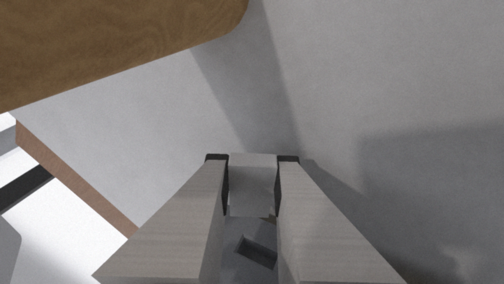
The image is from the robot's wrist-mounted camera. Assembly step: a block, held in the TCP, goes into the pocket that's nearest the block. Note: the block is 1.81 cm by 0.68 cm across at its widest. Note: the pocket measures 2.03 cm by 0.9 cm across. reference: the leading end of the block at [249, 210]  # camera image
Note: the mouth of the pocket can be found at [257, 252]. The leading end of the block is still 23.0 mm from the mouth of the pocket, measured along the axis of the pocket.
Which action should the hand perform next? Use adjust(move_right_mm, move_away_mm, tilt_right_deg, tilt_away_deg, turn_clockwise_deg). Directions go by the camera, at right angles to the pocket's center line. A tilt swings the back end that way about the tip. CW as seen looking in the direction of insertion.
adjust(5.1, -9.4, -2, 1, 24)

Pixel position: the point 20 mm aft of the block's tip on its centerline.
[251, 186]

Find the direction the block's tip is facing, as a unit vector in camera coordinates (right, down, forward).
[-0.05, 0.75, 0.66]

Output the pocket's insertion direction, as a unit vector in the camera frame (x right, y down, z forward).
[-0.02, 0.76, 0.65]

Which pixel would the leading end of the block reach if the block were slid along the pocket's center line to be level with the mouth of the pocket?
[249, 233]

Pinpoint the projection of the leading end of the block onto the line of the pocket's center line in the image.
[259, 230]
